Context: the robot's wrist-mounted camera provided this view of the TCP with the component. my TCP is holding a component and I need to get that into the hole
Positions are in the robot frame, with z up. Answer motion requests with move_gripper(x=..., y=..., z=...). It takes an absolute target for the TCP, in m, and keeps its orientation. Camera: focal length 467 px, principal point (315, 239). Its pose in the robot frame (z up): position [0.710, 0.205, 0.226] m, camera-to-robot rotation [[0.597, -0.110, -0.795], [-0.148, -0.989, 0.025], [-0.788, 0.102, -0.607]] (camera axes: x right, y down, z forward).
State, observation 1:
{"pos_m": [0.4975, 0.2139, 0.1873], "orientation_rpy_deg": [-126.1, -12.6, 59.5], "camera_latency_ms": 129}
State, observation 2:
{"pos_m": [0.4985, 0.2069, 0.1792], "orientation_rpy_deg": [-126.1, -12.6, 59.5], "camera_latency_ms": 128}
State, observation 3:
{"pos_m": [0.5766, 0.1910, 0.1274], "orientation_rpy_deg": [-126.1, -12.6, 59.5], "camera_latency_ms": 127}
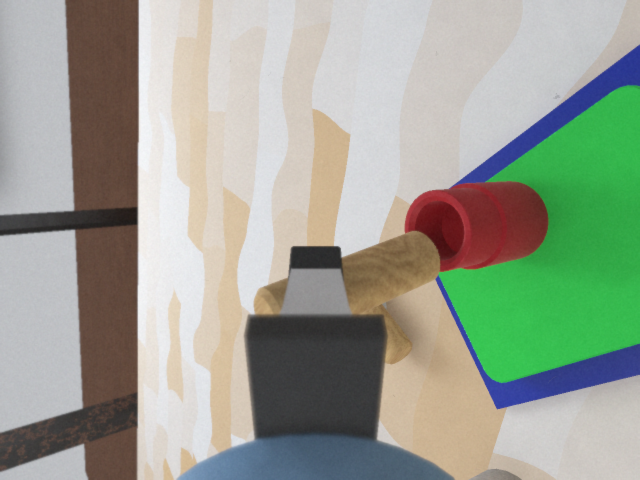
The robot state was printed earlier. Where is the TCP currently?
[0.5766, 0.1910, 0.1274]
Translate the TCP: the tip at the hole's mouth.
move_gripper(x=0.5790, y=0.1998, z=0.1208)
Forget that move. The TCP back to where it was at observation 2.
move_gripper(x=0.4985, y=0.2069, z=0.1792)
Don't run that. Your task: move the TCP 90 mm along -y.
move_gripper(x=0.5766, y=0.1010, z=0.1274)
